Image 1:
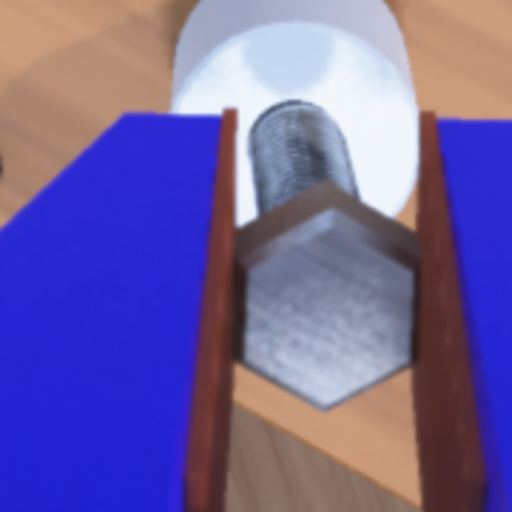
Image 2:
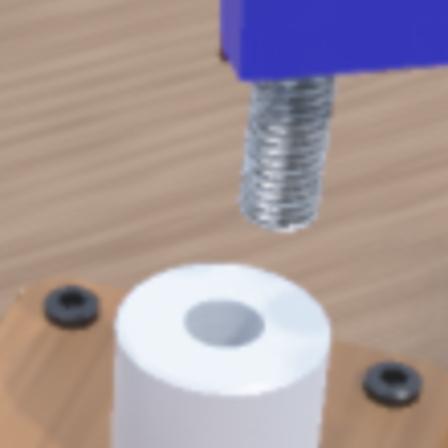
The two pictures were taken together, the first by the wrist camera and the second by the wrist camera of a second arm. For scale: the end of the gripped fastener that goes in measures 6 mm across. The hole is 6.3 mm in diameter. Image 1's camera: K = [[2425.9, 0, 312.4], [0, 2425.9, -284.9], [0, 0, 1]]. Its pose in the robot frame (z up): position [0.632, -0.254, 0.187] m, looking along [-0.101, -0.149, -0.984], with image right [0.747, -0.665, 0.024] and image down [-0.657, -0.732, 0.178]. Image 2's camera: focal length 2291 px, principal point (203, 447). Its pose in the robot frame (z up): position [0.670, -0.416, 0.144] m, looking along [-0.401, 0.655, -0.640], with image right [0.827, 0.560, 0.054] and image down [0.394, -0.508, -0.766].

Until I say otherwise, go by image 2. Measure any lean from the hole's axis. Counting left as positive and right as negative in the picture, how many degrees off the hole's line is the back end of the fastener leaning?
-2°
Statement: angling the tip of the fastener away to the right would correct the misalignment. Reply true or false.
true
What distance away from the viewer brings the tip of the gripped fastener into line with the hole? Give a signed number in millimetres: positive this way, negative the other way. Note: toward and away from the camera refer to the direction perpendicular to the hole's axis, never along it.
-1.0
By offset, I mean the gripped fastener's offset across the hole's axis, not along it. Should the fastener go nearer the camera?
Yes
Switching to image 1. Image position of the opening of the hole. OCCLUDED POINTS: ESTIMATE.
(294, 146)
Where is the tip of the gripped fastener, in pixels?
(298, 149)
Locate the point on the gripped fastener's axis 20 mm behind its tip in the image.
(322, 281)
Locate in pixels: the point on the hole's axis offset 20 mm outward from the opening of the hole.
(300, 273)
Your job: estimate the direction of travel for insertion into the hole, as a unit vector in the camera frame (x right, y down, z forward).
[-0.02, -0.18, 0.98]
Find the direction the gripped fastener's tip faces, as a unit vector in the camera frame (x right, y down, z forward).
[-0.07, -0.16, 0.98]
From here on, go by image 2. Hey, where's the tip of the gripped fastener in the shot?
(277, 210)
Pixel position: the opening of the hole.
(223, 323)
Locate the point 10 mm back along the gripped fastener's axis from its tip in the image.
(292, 95)
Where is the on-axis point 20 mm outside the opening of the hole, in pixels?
(240, 96)
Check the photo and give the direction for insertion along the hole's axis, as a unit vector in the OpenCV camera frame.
[-0.05, 0.77, 0.64]
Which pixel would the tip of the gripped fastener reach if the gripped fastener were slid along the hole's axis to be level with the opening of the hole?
(268, 318)
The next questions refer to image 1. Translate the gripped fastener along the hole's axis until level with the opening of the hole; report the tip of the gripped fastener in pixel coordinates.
(295, 94)
